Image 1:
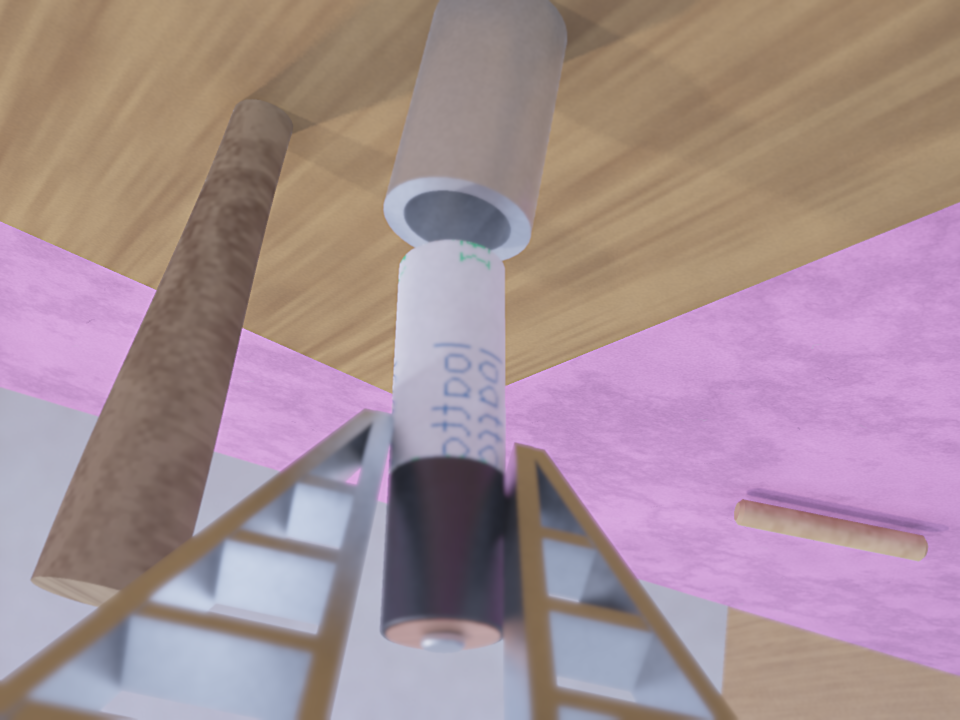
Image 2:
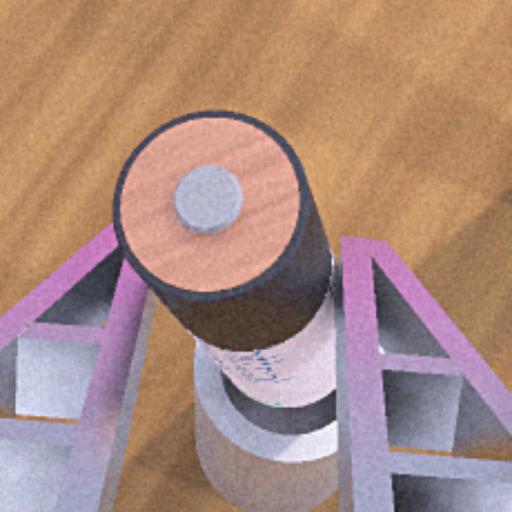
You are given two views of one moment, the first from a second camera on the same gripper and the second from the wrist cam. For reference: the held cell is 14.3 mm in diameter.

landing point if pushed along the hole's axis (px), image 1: (461, 227)
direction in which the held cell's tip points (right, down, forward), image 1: [0.01, -0.87, 0.49]
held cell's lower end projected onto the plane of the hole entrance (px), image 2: (284, 355)
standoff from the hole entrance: 7 mm
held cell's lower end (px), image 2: (288, 338)
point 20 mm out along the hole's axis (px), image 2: (302, 310)
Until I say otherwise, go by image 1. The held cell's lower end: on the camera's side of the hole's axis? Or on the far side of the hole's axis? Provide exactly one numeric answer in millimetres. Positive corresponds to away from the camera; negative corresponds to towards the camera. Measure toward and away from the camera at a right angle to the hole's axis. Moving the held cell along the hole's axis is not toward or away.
1
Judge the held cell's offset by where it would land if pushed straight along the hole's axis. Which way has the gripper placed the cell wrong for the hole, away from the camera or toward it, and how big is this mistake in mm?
Away from the camera, 1 mm.
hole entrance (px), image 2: (291, 364)
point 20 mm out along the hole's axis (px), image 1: (428, 350)
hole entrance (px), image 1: (457, 222)
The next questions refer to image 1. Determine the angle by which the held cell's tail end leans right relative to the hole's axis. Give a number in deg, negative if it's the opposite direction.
9
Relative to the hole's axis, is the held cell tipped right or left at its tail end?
right
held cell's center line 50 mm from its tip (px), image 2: (209, 202)
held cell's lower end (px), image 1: (452, 268)
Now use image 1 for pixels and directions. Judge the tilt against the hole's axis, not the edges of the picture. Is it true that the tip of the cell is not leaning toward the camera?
Yes
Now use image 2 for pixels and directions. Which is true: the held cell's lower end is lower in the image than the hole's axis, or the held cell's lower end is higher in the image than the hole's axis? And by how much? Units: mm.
higher, 1 mm
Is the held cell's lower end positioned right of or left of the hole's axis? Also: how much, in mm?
left, 1 mm
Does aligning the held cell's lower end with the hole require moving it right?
yes
